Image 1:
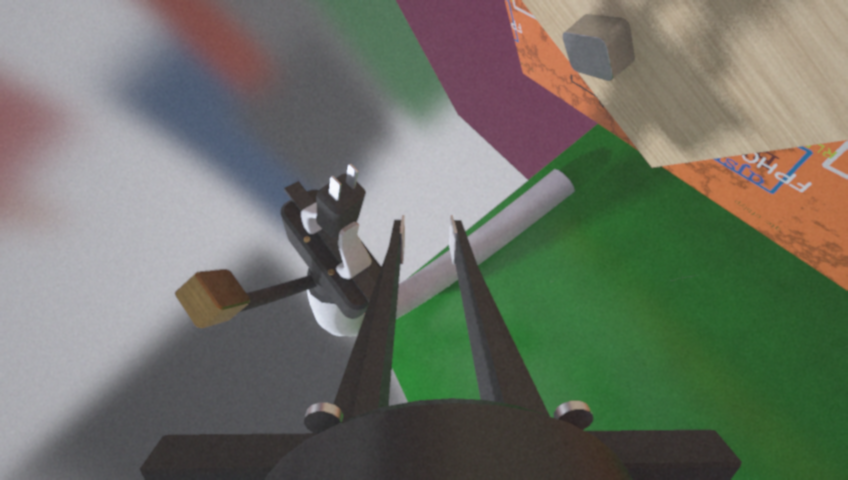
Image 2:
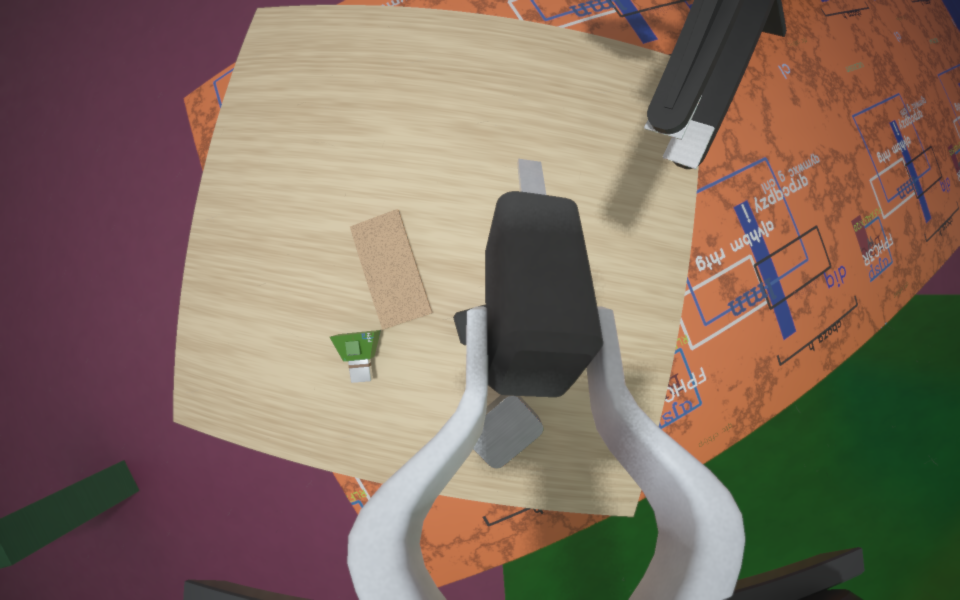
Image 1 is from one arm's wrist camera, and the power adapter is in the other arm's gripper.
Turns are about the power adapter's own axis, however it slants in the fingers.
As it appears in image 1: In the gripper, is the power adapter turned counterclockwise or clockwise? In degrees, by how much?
8 deg counterclockwise
